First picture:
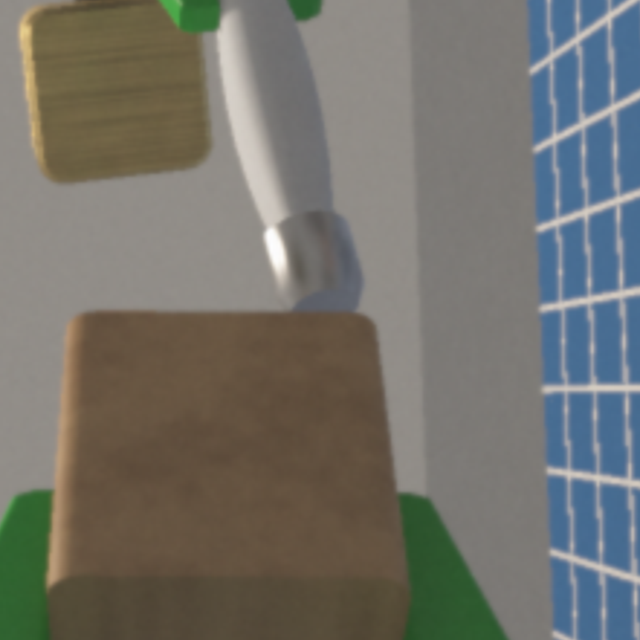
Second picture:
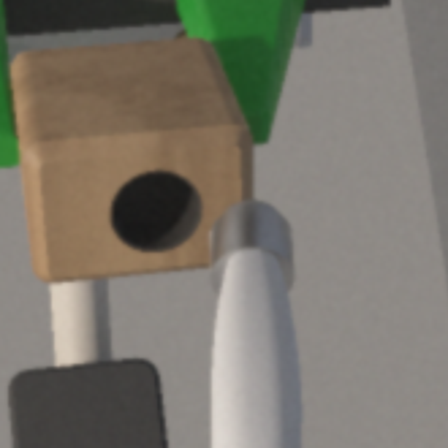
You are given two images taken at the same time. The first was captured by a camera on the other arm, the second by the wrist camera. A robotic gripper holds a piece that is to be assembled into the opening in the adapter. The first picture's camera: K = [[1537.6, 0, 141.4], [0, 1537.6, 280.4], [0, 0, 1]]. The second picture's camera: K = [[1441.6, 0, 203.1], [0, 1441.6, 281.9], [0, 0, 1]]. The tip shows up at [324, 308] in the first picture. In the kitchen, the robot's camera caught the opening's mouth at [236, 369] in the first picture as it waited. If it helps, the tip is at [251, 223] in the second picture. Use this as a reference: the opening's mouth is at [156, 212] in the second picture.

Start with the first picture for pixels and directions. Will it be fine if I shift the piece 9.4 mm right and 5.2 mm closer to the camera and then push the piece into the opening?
No. That move goes the wrong way. Swing the piece's rear end 8° right and 13° farther from the camera, pivoting on its tip. Move the piece 9.4 mm left and 5.2 mm closer to the camera. Then guide it straight in.
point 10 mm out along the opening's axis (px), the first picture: [233, 297]
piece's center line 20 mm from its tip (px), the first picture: [286, 160]
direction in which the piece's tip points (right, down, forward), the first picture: [0.15, 0.83, -0.54]
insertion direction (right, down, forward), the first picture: [-0.02, 0.70, -0.71]
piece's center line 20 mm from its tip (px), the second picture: [254, 345]
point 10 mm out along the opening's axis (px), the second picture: [167, 251]
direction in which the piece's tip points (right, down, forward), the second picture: [0.01, -0.69, 0.72]
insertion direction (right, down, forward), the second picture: [-0.16, -0.52, 0.84]
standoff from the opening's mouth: 12.7 mm
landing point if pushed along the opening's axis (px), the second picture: [232, 175]
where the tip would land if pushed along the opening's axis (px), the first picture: [333, 399]
